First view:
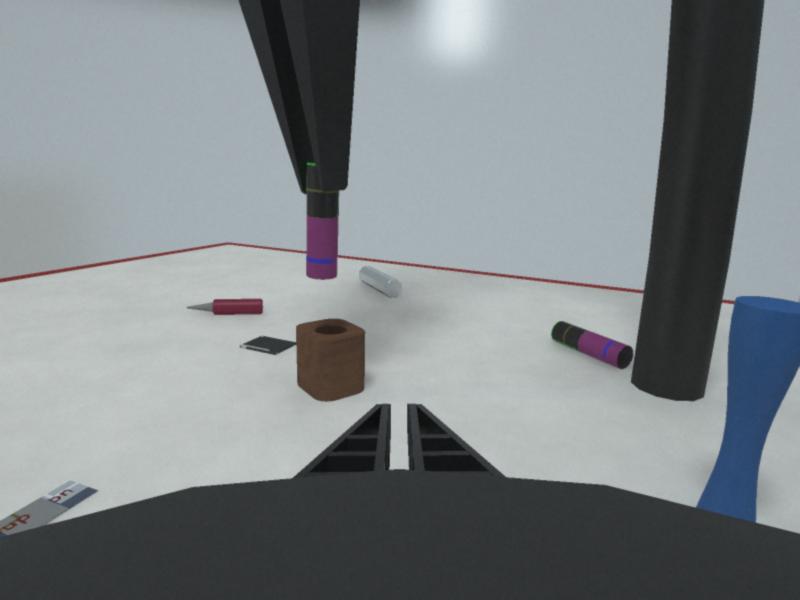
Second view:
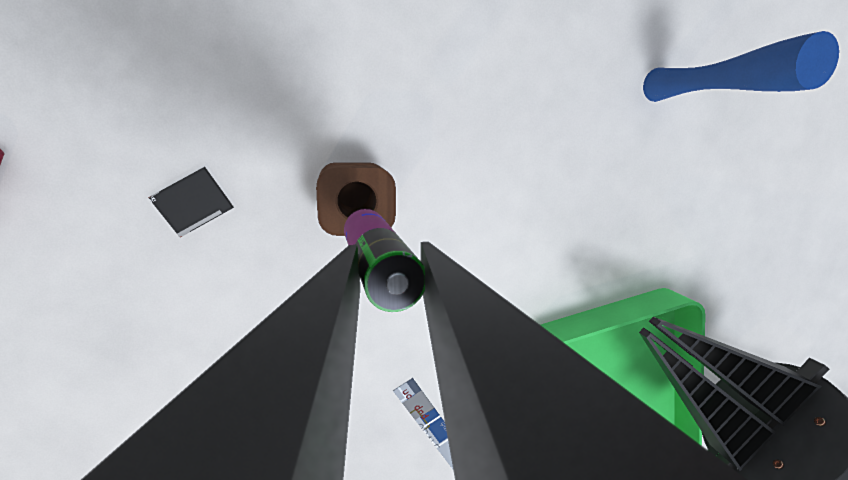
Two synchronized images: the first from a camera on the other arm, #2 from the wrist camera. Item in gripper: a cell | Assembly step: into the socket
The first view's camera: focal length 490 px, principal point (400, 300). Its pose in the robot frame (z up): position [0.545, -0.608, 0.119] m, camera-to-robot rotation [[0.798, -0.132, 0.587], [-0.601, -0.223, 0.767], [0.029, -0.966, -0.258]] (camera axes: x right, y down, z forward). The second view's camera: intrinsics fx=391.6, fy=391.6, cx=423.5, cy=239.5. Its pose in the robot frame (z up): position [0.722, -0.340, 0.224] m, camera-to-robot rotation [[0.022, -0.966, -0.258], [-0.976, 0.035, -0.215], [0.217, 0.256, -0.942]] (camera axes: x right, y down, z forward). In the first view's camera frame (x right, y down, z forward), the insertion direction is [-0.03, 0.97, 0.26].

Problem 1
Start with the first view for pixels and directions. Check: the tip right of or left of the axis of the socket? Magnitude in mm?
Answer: left, 5.3 mm

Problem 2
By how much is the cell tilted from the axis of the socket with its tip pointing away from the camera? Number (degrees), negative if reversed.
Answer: 3

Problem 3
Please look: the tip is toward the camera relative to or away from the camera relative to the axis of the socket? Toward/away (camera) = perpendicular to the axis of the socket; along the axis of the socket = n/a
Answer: toward

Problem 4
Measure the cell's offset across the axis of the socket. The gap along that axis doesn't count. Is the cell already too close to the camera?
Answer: Yes

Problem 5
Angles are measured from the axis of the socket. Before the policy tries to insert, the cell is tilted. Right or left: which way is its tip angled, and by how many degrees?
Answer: Left, 2 degrees
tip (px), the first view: (321, 276)
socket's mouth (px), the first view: (331, 328)
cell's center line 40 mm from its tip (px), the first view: (322, 208)
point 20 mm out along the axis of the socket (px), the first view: (330, 297)
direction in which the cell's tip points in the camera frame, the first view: [-0.06, 0.95, 0.31]
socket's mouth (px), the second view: (357, 201)
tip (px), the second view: (365, 229)
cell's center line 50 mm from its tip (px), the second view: (386, 266)
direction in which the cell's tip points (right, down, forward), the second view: [-0.28, -0.26, 0.93]
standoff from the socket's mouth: 34.8 mm
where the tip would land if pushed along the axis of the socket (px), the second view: (360, 214)
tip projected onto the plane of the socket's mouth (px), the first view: (322, 331)

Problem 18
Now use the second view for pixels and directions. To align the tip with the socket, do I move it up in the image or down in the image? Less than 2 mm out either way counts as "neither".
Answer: up

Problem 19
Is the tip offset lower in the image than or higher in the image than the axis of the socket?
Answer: lower

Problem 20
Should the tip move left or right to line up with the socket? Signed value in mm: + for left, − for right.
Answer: 1.2
